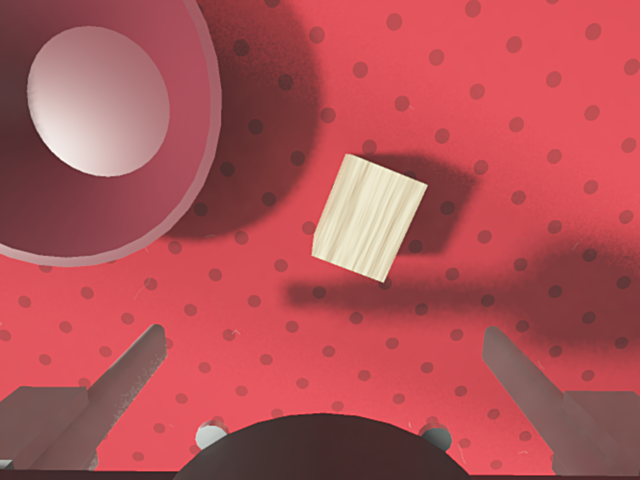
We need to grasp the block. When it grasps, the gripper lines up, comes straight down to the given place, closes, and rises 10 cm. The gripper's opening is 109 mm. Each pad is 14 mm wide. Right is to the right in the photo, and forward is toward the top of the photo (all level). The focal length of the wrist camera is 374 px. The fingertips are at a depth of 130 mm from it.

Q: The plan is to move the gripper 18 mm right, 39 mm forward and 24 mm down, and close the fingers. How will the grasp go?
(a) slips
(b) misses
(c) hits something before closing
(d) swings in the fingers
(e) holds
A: e

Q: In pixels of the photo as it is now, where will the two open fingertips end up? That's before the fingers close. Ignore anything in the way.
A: [229, 217] and [513, 218]

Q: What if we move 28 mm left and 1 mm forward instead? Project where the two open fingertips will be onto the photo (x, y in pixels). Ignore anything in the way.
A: [87, 336] and [399, 338]

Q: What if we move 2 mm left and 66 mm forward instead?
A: [142, 145] and [497, 146]

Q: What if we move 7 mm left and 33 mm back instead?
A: [156, 422] and [451, 424]

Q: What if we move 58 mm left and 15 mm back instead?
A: [12, 377] and [314, 380]

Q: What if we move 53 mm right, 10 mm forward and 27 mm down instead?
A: [319, 286] and [586, 287]

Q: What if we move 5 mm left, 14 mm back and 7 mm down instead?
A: [165, 364] and [455, 366]
